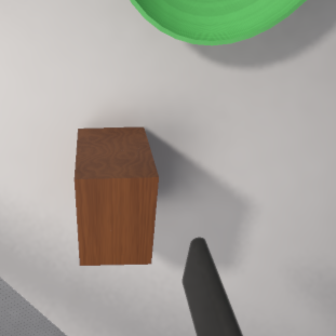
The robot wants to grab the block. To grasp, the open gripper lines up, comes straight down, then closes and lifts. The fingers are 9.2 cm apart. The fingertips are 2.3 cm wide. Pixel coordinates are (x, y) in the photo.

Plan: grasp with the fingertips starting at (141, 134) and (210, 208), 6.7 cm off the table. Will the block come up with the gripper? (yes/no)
no
